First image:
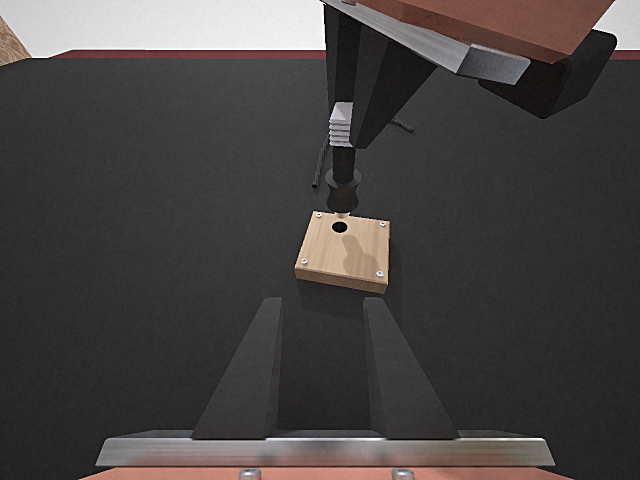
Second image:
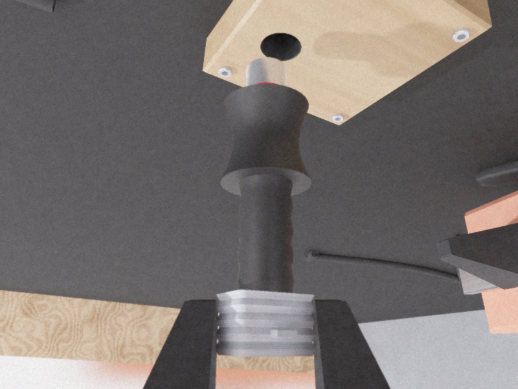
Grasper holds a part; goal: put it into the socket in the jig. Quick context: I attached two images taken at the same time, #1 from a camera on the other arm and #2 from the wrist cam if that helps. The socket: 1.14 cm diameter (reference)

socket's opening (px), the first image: (339, 227)
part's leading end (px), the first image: (341, 213)
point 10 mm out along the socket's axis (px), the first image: (340, 217)
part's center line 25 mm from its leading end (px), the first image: (342, 187)
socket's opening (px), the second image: (280, 47)
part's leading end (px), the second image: (266, 69)
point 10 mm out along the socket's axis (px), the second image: (279, 75)
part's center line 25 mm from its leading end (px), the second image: (266, 151)
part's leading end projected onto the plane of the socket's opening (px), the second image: (268, 40)
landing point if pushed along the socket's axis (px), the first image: (341, 222)
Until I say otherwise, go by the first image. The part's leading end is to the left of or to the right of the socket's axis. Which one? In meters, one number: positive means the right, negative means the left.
0.001
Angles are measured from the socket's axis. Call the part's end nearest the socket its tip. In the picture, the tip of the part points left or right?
right
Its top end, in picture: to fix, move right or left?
right
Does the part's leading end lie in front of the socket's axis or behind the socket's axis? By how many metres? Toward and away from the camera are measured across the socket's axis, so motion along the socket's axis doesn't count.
behind, 0.005 m
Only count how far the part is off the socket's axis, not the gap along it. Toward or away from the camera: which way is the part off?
Away from the camera
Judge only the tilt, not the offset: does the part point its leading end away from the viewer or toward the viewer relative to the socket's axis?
away
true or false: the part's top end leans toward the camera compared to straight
true
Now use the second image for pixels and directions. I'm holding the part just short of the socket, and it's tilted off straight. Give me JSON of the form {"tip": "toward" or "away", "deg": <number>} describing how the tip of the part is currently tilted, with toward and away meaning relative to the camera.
{"tip": "toward", "deg": 3.1}
